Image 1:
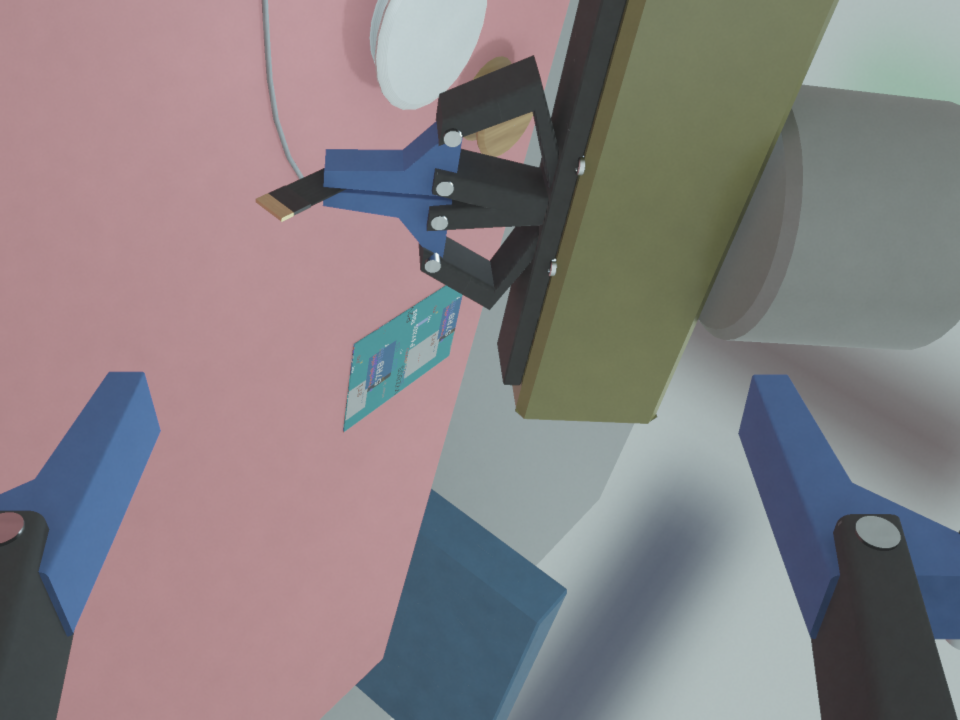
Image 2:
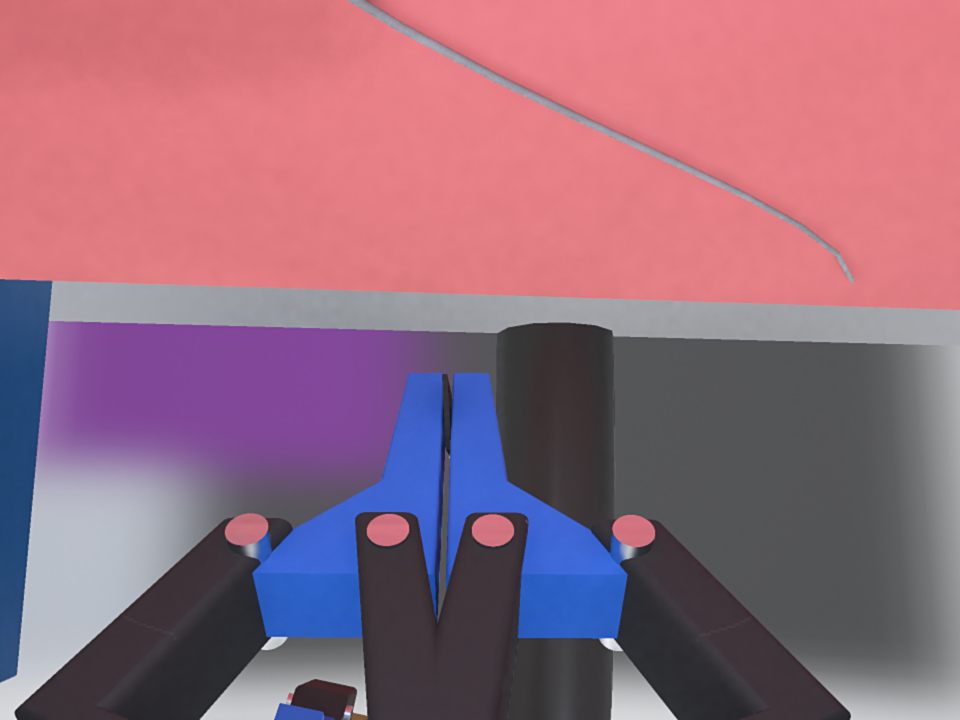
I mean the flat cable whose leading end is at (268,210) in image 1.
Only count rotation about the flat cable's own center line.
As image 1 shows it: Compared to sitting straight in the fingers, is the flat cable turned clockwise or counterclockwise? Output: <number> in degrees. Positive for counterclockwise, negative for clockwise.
-4
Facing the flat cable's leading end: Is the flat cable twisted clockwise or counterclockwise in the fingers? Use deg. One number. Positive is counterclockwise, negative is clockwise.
-4
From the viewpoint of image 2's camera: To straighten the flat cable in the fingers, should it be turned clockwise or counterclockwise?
clockwise
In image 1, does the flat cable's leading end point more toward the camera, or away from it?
toward
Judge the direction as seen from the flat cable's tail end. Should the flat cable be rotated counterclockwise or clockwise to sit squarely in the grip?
clockwise
